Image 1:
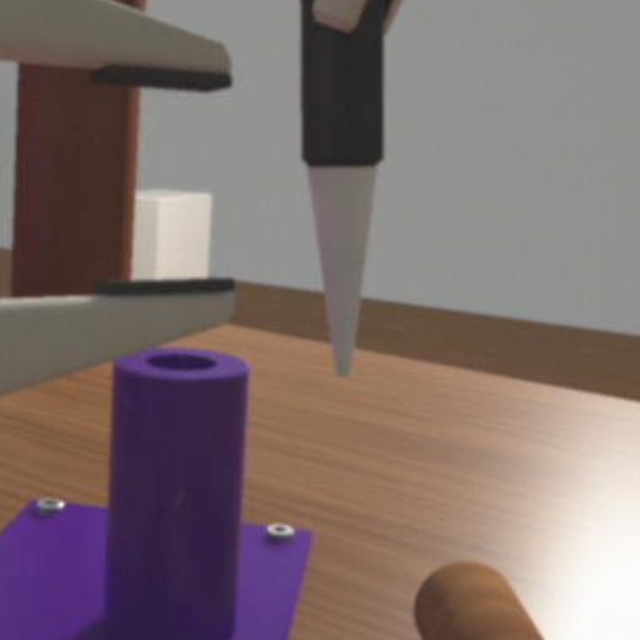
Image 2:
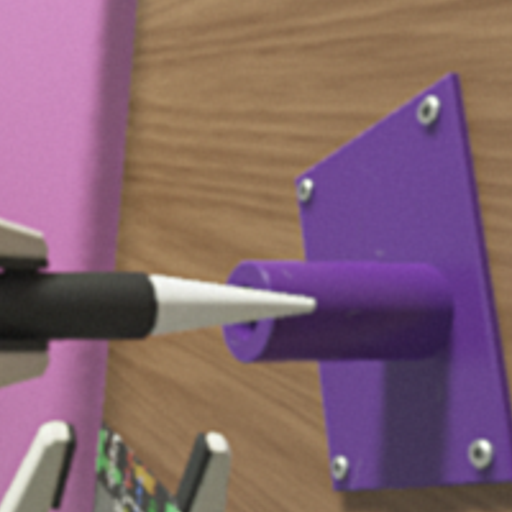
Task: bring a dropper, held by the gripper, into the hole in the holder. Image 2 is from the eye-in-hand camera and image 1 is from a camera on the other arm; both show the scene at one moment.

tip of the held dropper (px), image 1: (343, 375)
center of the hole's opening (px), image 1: (181, 362)
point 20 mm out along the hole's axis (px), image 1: (187, 224)
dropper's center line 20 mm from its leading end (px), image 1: (342, 229)
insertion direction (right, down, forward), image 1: [-0.05, 0.99, 0.13]
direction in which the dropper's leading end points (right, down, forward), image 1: [0.02, 0.99, 0.11]
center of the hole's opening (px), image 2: (244, 312)
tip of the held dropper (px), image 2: (311, 305)
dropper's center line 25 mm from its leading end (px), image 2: (169, 305)
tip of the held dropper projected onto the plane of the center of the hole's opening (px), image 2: (317, 305)
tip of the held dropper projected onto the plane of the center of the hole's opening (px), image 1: (342, 384)
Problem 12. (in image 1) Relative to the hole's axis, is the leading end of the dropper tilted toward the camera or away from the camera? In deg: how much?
toward, 1°
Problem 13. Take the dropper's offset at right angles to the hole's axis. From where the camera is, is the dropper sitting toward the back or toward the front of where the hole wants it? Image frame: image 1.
front
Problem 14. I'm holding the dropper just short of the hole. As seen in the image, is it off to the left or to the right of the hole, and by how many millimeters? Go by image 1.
To the right, 23 mm
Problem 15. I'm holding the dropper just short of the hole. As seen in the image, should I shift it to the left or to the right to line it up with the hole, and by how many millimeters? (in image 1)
To the left, 23 mm
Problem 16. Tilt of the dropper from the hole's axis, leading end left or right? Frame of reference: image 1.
right
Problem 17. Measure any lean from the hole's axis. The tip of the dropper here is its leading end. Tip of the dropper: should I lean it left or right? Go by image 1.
Left.
